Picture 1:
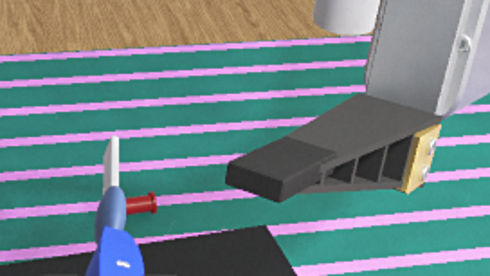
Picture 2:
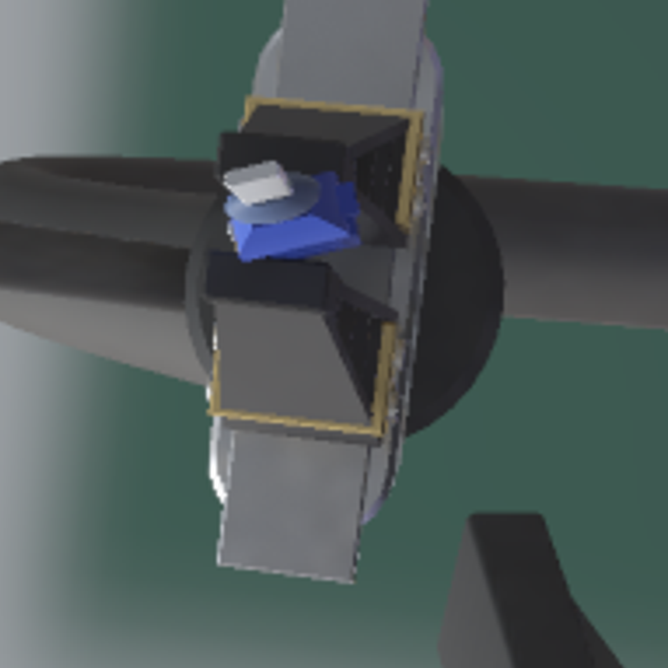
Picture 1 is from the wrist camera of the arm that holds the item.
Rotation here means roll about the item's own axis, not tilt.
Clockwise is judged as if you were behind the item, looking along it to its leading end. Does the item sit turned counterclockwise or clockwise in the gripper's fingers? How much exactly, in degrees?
19° clockwise
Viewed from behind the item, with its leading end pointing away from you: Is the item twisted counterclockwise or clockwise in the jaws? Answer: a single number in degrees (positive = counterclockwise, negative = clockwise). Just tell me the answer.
-19
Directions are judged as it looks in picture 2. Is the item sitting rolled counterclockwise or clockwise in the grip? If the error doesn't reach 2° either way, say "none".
counterclockwise
